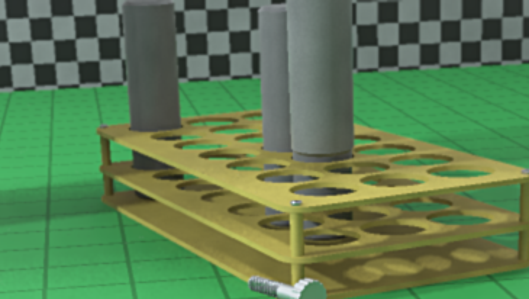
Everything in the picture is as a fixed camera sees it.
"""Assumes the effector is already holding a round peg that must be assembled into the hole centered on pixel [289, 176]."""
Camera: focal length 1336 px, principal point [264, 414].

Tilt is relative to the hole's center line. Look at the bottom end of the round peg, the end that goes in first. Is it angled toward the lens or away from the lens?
away

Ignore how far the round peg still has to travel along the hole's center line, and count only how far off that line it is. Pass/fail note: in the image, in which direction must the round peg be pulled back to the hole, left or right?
Left

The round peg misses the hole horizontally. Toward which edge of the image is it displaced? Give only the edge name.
right

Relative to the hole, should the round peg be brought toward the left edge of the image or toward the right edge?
It should be brought toward the left edge.
